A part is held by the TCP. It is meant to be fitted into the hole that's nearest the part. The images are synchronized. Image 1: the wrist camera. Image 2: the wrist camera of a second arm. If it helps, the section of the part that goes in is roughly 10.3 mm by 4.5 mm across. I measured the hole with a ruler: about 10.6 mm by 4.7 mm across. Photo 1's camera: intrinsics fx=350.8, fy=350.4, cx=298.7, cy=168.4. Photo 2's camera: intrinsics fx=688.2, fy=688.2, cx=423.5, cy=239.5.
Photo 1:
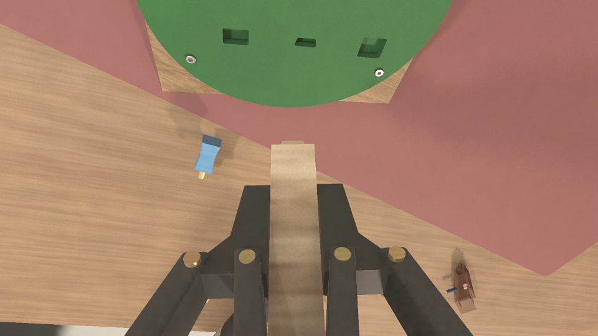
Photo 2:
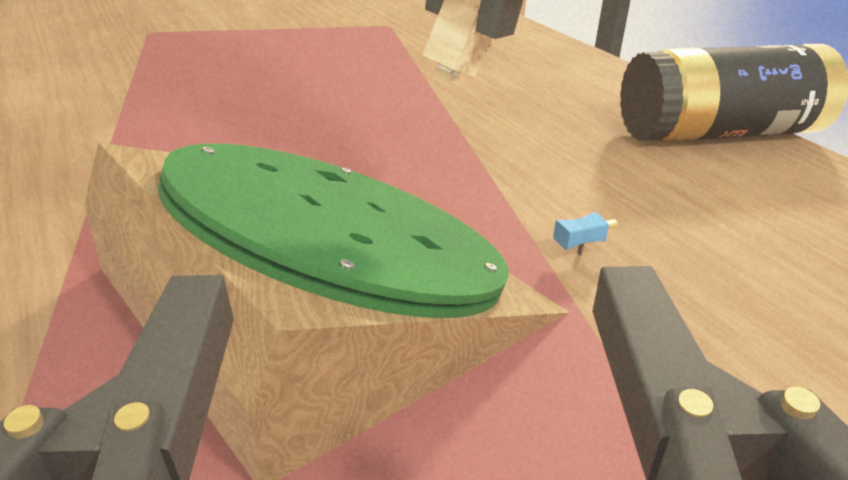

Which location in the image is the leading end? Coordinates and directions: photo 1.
[292, 143]

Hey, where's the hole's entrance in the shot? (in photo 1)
[305, 42]

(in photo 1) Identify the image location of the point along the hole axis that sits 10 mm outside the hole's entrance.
[307, 57]

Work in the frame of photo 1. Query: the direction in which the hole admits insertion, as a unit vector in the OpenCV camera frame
[-0.07, -0.85, 0.51]

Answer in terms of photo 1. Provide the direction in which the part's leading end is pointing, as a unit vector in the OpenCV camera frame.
[-0.03, -0.86, 0.50]

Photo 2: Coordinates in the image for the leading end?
[443, 78]

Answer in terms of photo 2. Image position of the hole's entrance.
[375, 206]

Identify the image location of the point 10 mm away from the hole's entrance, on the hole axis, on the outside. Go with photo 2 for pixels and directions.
[383, 184]

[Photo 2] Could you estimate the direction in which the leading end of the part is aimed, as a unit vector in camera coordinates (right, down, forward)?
[-0.38, 0.88, 0.29]

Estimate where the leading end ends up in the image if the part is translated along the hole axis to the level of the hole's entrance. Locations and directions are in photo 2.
[393, 216]

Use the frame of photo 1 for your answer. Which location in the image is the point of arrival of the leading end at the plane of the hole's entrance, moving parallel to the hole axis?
[286, 44]

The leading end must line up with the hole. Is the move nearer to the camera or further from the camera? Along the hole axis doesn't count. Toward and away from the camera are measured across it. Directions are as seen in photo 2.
Further

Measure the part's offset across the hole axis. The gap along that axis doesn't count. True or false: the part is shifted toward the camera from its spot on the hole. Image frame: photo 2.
True

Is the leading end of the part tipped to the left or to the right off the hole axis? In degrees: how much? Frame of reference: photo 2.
2.2 degrees left

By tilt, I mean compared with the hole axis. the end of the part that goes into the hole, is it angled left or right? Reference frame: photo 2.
left
